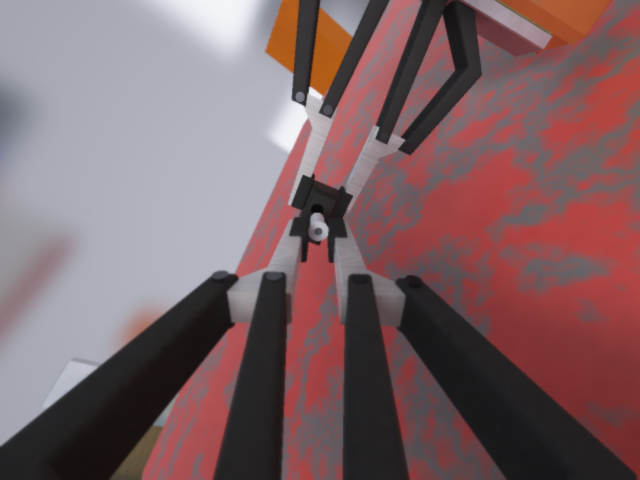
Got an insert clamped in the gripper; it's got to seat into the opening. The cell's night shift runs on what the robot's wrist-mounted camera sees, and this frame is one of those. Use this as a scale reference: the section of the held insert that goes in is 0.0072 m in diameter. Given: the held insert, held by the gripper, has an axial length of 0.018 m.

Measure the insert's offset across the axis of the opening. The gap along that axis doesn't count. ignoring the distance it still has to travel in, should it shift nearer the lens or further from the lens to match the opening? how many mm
nearer the lens, 1.6 mm
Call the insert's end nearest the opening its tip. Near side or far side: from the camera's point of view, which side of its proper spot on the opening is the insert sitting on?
Far side
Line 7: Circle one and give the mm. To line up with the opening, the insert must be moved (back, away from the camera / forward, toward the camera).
Forward, toward the camera, 1.6 mm
